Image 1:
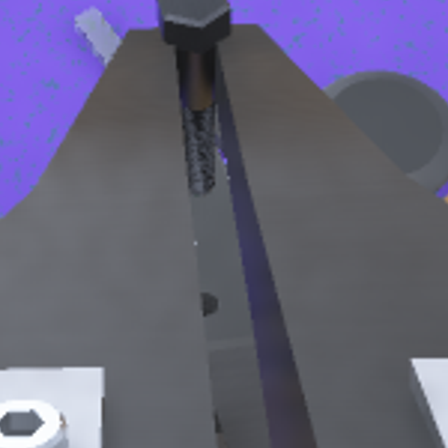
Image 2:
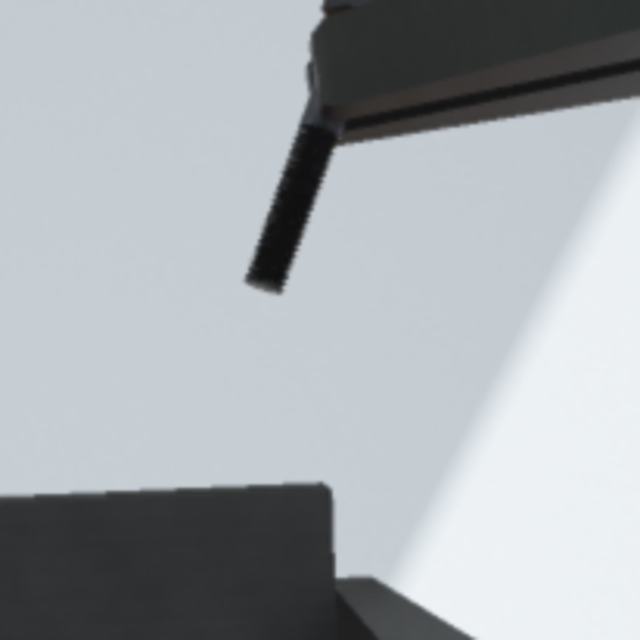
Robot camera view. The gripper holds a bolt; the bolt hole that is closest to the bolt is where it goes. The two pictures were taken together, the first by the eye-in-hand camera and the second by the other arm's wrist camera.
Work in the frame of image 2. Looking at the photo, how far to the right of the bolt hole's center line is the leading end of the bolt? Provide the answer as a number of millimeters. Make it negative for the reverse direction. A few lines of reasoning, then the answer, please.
Tip at (263, 287), bolt hole at (241, 486)
Gap along the axis ≈ 27.3 mm
Pushed straight in, it lands at (269, 485)
Its miss has a component of 27.7 px to the right
Scale that way ≈ 7.25 px/mm
Offset = 27.7 / 7.25 = 3.8 mm
So: +3.8
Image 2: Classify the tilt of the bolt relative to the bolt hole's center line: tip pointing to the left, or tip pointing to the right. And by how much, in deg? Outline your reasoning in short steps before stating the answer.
Tip at (263, 287)
20 mm back along its center line: (313, 145)
If it were straight, that would be at (258, 140)
The difference has a component of 55.6 px to the right
At about 7.48 px/mm, that's 55.6 / 7.48 = 7.4 mm
Its tail end leans asin(7.4 / 20) = 22° that way, so its tip points to the left
So: 22 degrees left
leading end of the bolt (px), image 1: (197, 182)
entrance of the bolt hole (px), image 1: (199, 304)
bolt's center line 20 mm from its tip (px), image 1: (195, 103)
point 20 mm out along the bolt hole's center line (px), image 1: (196, 207)
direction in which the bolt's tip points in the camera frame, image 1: [0.08, 0.70, 0.71]
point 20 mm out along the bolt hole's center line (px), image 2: (236, 342)
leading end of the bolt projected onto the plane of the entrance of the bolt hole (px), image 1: (201, 318)
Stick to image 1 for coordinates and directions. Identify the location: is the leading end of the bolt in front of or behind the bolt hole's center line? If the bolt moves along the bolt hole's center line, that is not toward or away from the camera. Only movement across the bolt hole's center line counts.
in front
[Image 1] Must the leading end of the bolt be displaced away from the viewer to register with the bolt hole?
yes
